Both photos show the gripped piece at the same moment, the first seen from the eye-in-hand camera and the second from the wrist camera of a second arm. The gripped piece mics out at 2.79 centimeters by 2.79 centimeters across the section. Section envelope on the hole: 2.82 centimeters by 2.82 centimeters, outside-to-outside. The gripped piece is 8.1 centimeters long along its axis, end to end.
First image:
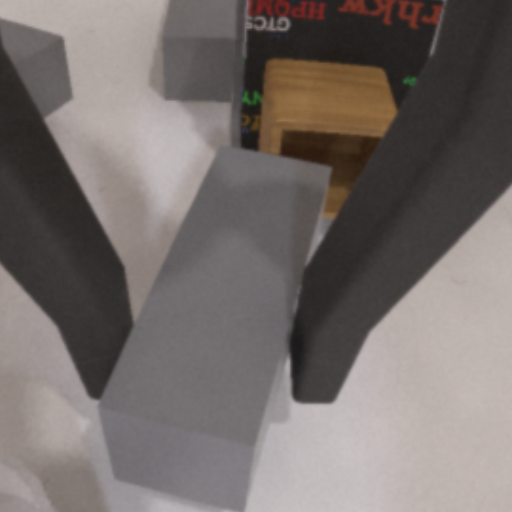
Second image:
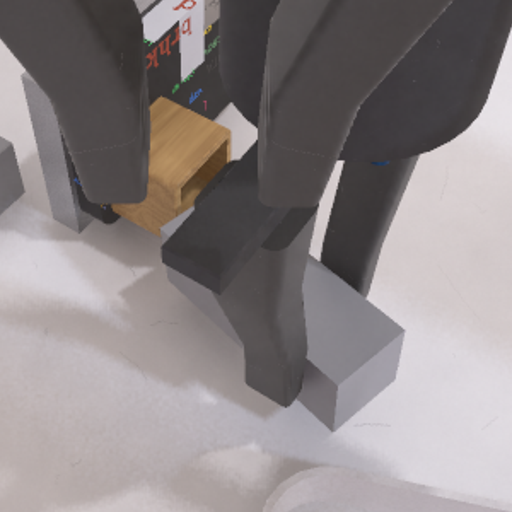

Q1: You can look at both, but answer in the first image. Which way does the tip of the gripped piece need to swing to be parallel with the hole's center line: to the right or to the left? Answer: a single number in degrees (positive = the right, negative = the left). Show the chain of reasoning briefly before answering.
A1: Tip at (271, 198)
50 mm back along its center line: (220, 340)
If it were straight, that would be at (279, 358)
The difference has a component of 55.8 px to the left
At about 4.68 px/mm, that's 55.8 / 4.68 = 11.9 mm
Its tail end leans asin(11.9 / 50) = 14° that way, so its tip points to the right
Final answer: -14
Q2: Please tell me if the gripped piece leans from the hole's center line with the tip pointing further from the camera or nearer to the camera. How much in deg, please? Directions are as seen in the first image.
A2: further, 7 deg
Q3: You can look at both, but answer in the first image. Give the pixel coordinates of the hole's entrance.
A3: (330, 174)
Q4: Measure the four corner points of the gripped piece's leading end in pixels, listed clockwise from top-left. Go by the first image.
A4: (220, 145), (331, 167), (316, 248), (217, 227)
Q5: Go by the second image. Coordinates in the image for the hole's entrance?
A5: (204, 189)
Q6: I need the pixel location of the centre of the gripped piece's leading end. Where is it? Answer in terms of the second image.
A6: (195, 233)
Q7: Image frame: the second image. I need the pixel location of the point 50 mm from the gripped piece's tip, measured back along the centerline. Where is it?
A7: (296, 320)
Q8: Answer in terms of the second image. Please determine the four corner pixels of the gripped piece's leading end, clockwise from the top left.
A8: (159, 228), (223, 185), (227, 238), (167, 280)
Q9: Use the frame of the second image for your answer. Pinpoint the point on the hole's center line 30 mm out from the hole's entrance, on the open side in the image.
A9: (276, 227)
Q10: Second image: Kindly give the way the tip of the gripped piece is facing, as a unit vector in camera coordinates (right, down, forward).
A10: [-0.64, -0.57, 0.52]
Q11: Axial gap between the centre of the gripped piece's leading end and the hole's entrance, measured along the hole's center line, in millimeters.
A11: 6.8 mm
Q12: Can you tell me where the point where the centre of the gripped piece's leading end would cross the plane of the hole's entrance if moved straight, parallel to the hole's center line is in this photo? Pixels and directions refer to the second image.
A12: (179, 225)
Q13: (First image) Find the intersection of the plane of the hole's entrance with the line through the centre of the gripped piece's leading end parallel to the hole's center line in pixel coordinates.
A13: (270, 181)
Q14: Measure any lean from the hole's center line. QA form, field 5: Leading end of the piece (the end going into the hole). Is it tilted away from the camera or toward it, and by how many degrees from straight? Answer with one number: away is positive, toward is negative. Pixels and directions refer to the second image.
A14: 12°
